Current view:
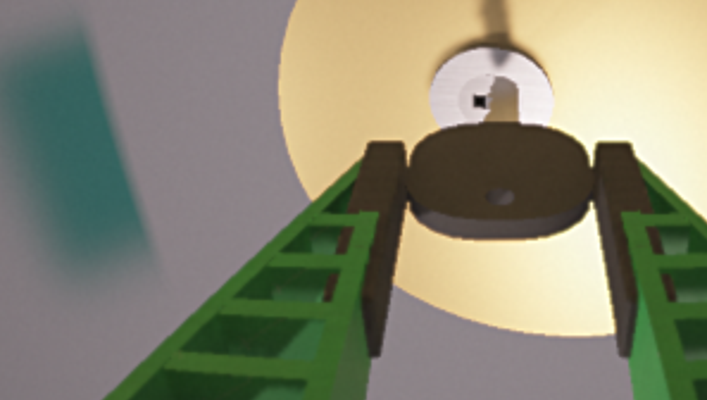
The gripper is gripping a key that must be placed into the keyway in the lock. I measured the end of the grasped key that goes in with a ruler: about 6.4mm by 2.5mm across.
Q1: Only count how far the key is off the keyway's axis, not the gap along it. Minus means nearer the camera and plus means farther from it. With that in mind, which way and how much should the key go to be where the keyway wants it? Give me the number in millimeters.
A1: +6 mm

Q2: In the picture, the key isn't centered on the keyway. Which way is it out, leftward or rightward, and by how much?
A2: Rightward, 1 mm

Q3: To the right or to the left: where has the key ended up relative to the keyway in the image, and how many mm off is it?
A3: To the right, 1 mm

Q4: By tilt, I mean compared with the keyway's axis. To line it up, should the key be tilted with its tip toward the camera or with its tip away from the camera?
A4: Tilt it 7° with its tip toward the camera.

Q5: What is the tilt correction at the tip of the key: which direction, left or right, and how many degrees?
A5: Right, 2°

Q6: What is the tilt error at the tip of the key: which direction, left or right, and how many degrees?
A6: Left, 2°

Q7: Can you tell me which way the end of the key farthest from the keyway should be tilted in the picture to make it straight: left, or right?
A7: Left
